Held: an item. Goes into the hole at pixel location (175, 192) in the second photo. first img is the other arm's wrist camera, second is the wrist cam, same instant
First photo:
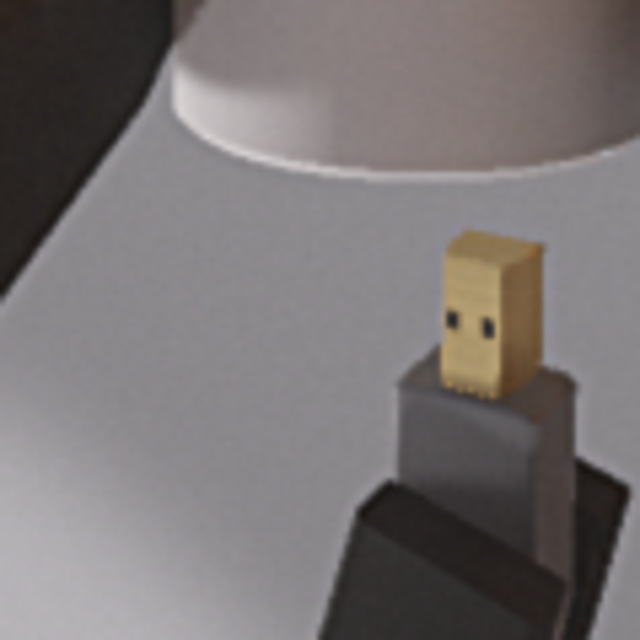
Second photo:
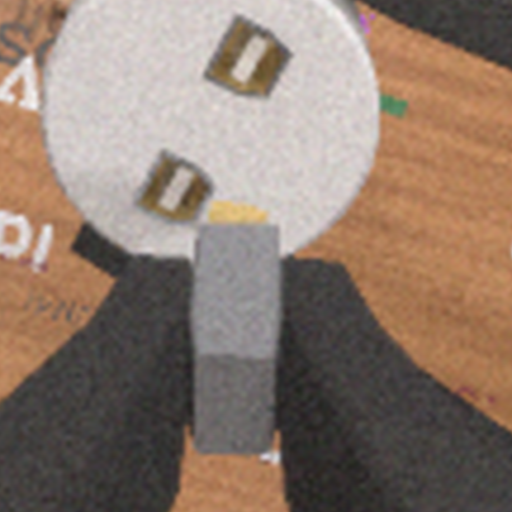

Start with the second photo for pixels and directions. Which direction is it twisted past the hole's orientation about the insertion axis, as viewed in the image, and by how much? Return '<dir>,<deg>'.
counterclockwise,27
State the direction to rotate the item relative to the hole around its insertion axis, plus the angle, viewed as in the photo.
clockwise, 27°
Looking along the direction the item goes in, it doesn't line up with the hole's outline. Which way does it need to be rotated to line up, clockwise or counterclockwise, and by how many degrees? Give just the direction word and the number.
clockwise 27
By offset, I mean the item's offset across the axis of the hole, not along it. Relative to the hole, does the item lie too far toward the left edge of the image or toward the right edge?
It lies too far toward the right edge.
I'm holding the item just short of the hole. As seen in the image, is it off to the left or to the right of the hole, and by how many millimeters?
To the right, 9 mm
